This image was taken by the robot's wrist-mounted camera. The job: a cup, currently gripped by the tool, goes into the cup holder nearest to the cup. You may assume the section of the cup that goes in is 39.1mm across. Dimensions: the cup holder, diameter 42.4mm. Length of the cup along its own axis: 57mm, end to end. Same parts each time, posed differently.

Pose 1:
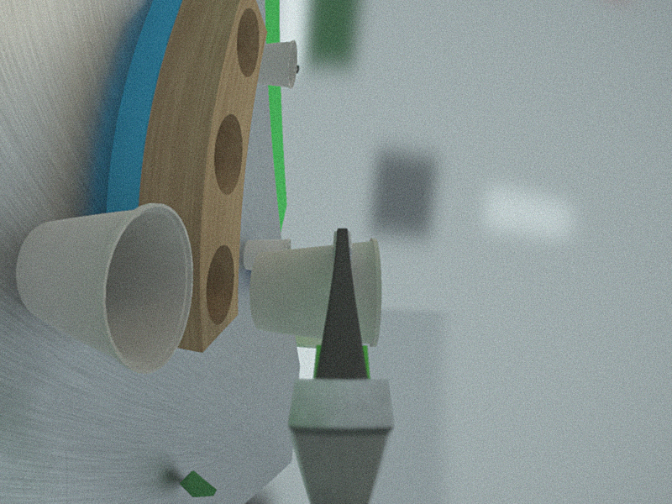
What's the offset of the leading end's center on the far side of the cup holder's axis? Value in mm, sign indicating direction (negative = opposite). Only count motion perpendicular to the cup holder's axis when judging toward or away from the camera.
-3.0
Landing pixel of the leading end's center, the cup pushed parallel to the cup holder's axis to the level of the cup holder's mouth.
[219, 286]
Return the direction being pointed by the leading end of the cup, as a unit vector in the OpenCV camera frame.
[-1.00, 0.00, 0.01]

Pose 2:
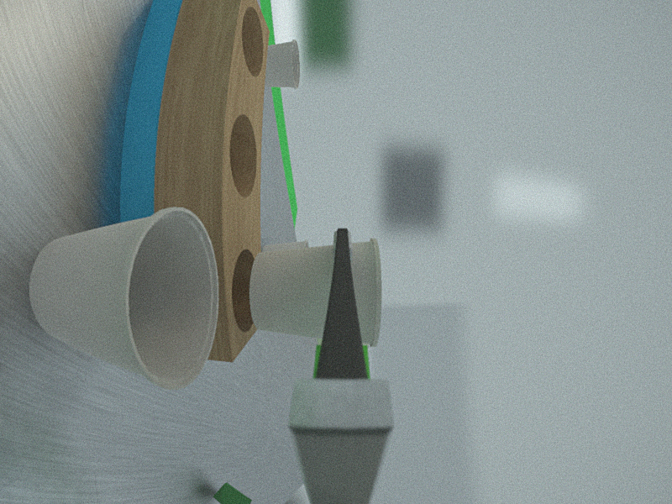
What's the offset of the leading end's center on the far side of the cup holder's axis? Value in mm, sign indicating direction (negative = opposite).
0.0
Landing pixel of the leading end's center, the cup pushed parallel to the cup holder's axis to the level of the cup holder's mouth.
[246, 290]
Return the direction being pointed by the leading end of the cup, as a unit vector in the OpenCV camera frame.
[-1.00, 0.00, 0.01]

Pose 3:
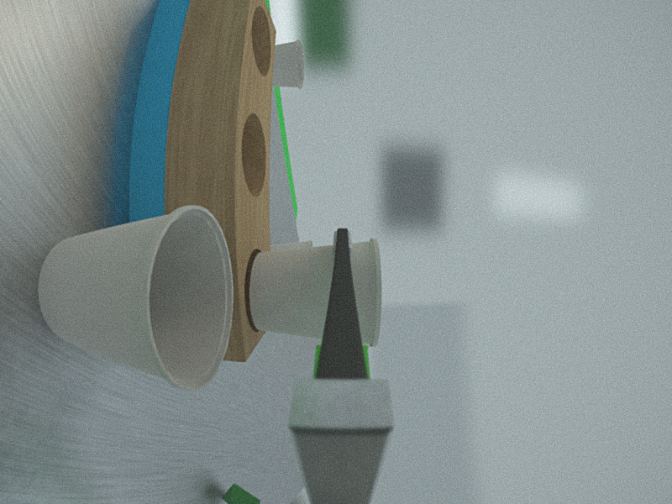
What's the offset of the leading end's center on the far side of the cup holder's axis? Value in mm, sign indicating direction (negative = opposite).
-0.6
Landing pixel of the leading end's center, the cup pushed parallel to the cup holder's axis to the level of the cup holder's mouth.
[257, 291]
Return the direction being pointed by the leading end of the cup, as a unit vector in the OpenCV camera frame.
[-1.00, 0.00, 0.01]

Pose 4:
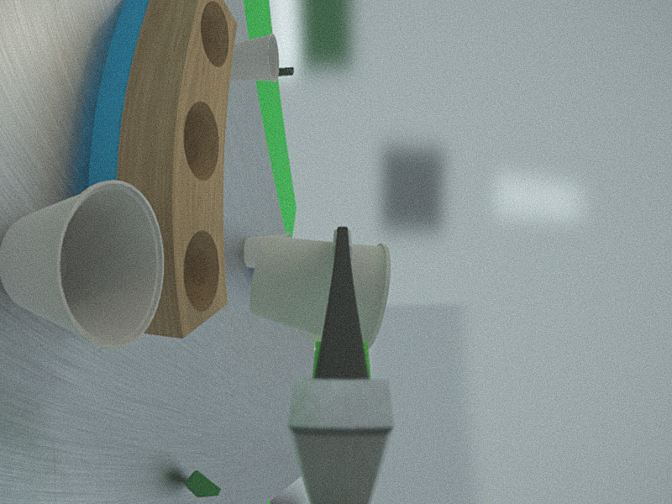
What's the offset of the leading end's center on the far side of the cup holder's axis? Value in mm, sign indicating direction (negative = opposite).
-1.7
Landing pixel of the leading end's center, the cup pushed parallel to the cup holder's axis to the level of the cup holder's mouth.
[201, 273]
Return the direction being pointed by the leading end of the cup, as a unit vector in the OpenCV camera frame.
[-0.98, -0.19, -0.08]

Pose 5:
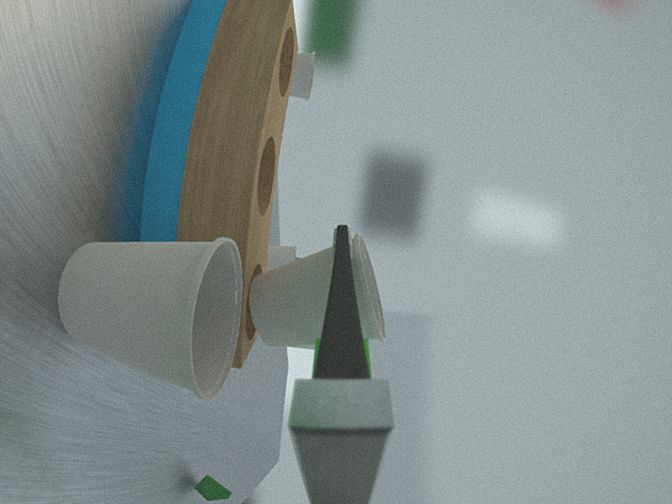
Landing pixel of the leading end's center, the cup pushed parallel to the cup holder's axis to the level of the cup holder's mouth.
[252, 308]
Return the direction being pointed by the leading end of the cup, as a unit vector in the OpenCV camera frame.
[-0.95, 0.25, 0.18]

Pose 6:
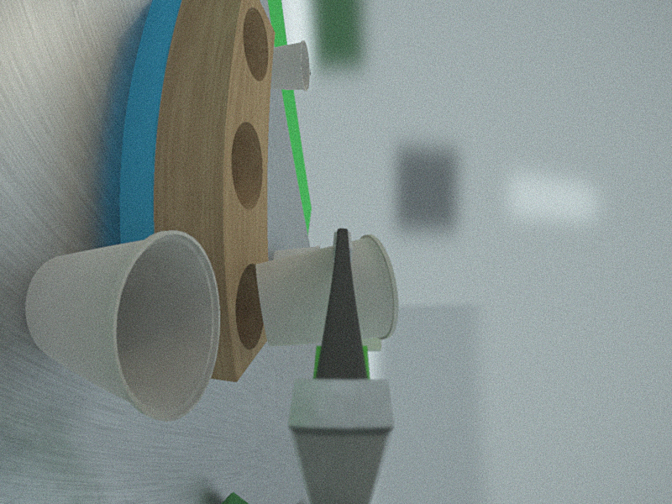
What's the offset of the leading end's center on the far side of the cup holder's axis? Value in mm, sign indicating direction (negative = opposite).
-4.4
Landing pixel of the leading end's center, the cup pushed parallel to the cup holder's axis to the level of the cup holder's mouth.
[249, 304]
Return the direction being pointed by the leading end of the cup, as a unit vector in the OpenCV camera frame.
[-0.96, 0.14, -0.24]

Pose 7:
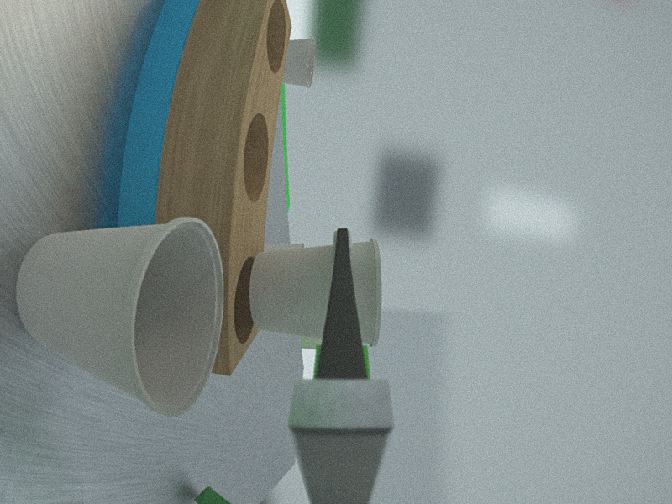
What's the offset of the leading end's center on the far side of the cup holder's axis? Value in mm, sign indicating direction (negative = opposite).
6.5
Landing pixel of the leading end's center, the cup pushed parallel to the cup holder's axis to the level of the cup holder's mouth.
[251, 290]
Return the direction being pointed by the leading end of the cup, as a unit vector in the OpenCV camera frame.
[-1.00, 0.00, 0.01]

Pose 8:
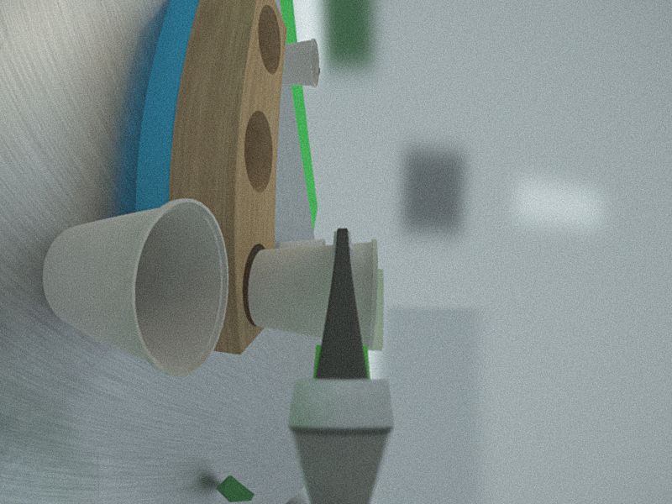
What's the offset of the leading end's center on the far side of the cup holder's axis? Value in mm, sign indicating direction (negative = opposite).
0.0
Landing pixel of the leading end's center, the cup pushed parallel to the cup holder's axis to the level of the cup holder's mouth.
[258, 287]
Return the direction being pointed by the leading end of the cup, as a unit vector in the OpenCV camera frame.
[-1.00, -0.04, 0.08]
